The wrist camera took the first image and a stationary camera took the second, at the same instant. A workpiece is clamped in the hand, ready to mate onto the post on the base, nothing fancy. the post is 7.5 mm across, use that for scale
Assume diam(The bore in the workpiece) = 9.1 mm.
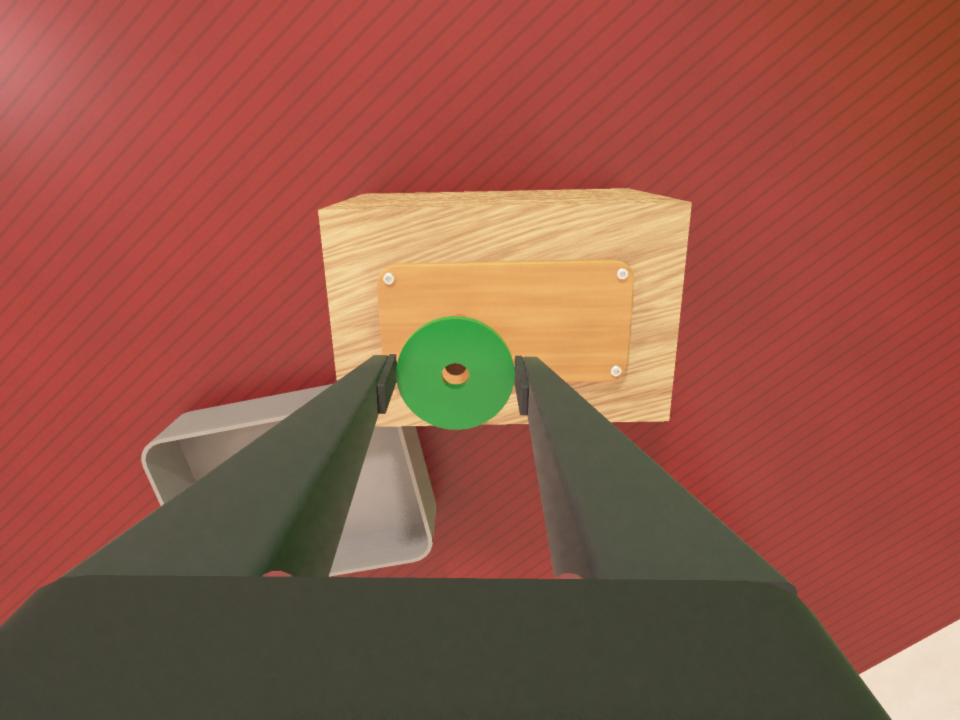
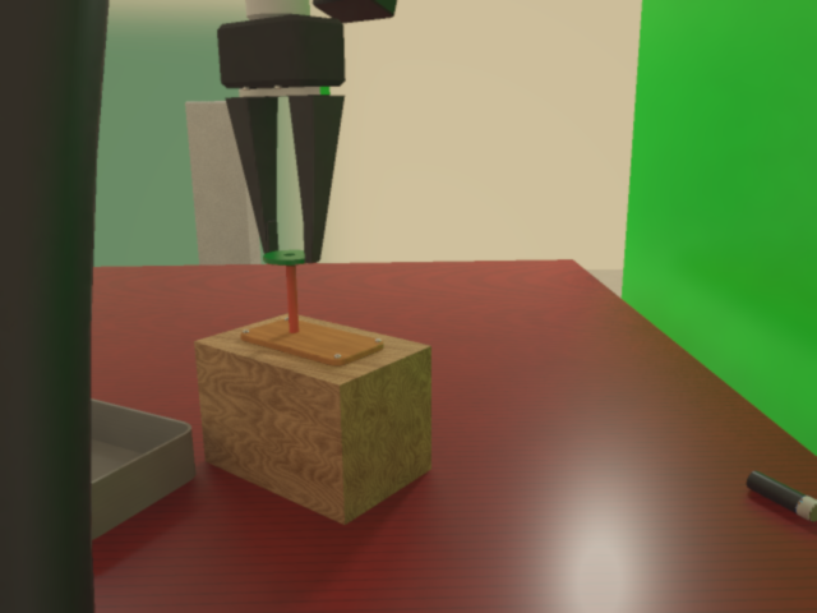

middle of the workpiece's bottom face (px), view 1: (455, 371)
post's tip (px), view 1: (455, 365)
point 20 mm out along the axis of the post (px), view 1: (453, 388)
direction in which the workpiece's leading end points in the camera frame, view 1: [0.00, -0.33, 0.94]
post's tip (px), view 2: (290, 265)
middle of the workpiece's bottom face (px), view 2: (289, 260)
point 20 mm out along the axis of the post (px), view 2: (289, 239)
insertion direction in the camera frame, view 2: [0.01, 0.96, 0.26]
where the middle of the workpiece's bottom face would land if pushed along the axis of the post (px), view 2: (290, 265)
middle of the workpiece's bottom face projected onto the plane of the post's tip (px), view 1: (456, 367)
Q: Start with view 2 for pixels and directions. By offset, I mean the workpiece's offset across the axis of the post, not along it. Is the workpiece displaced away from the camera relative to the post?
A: No
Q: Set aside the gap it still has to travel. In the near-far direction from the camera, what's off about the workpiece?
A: It's too near the camera.
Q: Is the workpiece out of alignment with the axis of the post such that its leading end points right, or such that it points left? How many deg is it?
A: 0°
